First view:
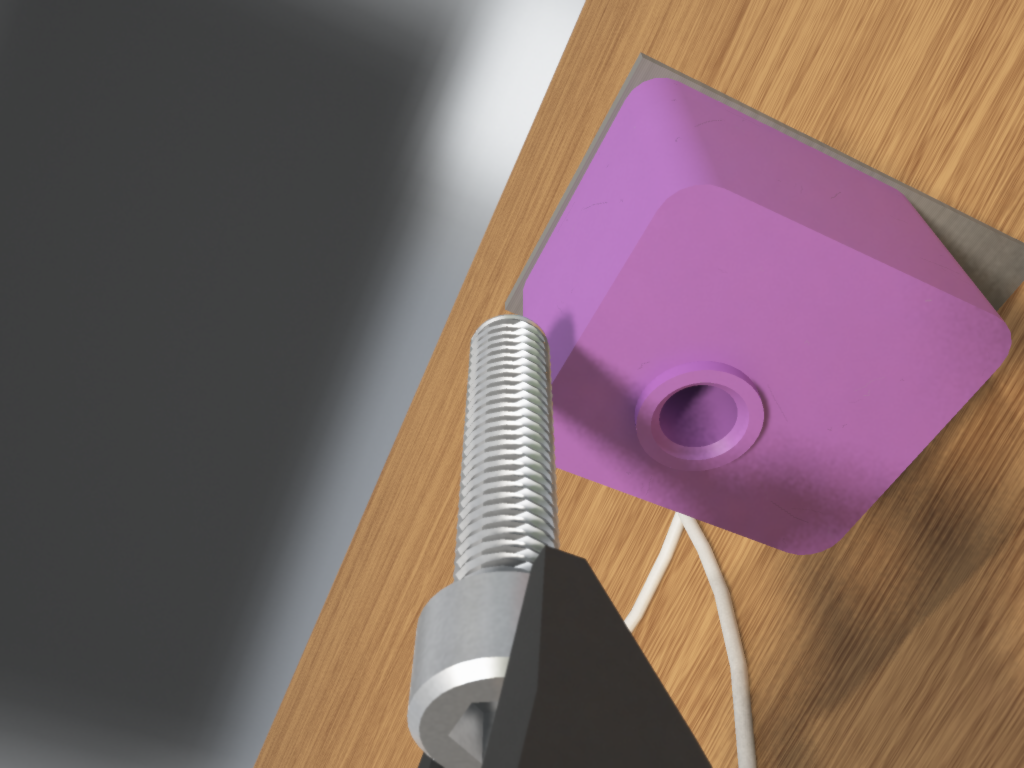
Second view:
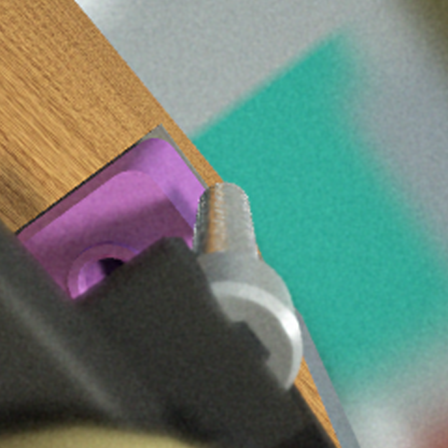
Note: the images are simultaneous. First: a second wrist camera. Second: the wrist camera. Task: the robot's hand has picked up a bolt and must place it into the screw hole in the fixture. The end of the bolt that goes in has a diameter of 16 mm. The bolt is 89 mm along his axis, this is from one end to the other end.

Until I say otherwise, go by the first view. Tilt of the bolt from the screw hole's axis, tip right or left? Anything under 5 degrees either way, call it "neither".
neither
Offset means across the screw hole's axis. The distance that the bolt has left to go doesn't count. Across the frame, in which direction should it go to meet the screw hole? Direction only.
right
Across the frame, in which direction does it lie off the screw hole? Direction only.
left
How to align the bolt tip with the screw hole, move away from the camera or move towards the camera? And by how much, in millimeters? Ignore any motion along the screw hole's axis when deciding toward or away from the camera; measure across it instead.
25.7 mm away
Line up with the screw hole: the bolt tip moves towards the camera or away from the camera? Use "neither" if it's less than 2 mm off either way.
Away
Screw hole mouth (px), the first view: (699, 422)
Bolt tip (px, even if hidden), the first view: (509, 346)
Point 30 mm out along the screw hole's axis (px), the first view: (725, 520)
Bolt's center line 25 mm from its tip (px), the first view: (509, 422)
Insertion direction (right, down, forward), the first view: [0.00, -0.57, 0.82]
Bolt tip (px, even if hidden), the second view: (223, 206)
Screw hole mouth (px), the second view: (110, 284)
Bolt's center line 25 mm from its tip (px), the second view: (224, 232)
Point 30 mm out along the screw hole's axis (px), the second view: (89, 329)
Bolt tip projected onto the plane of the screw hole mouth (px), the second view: (223, 206)
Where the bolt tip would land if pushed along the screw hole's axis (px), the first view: (509, 345)
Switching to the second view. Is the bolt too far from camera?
No
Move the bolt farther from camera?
Yes
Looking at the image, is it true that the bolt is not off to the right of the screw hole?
No
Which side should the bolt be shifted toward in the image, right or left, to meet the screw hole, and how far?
Left, 27.5 mm
